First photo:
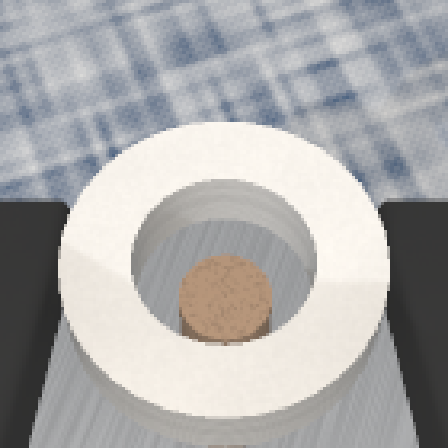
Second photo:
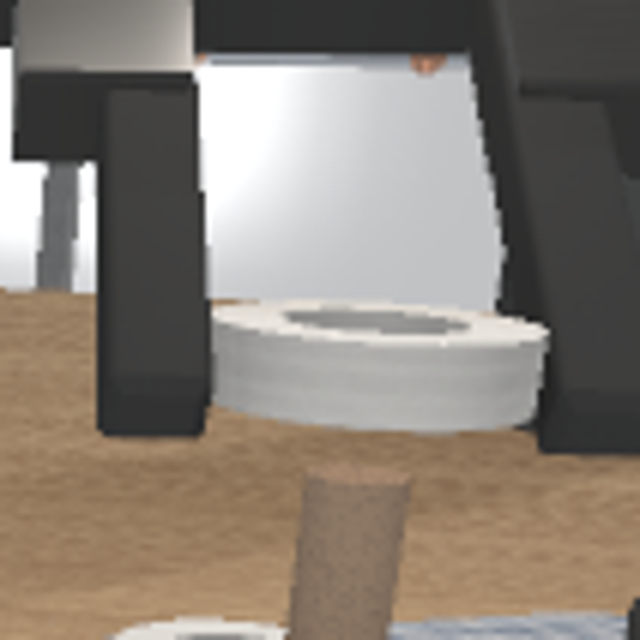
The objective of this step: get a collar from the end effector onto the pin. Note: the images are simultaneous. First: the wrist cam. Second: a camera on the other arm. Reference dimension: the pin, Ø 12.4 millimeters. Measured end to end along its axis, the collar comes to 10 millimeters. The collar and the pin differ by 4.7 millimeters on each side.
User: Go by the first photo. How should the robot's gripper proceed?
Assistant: Shift the collar 4 mm away from the viewer. Then push it straight on.
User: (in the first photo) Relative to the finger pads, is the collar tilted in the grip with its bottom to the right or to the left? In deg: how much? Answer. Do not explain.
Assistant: 0°
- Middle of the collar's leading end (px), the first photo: [224, 295]
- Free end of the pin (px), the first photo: [225, 296]
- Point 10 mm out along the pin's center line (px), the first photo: [225, 262]
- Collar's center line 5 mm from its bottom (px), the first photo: [224, 277]
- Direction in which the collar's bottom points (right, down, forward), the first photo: [0.00, 0.53, 0.85]
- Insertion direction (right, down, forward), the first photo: [0.00, 0.53, 0.85]
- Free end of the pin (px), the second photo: [358, 474]
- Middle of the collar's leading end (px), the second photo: [363, 403]
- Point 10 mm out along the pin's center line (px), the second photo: [369, 393]
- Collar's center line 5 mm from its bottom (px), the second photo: [369, 362]
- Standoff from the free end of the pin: 8 mm
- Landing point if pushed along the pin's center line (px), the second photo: [354, 468]
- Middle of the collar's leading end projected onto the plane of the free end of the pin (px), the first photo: [224, 322]
